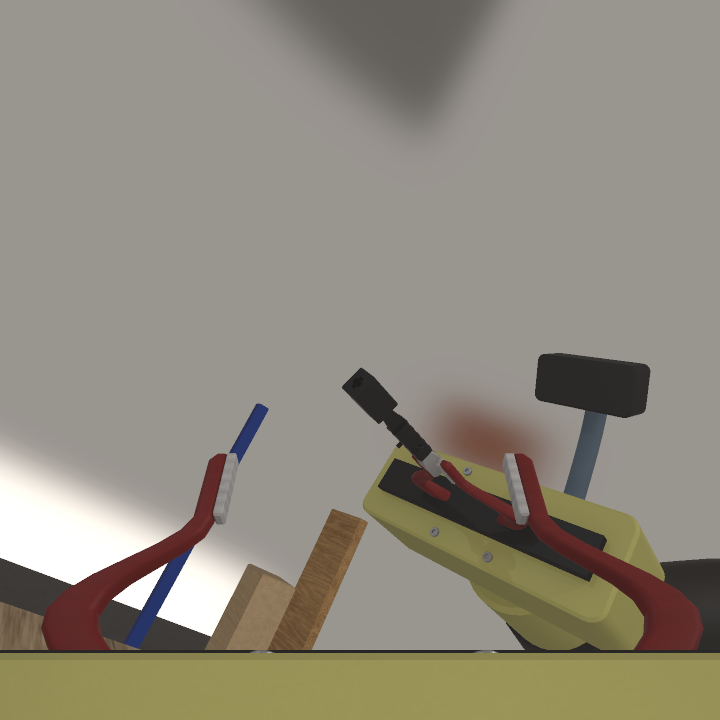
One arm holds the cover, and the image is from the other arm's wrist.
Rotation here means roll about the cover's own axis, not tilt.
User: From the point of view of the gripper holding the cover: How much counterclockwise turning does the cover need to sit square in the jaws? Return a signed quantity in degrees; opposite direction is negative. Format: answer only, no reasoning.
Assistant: -17
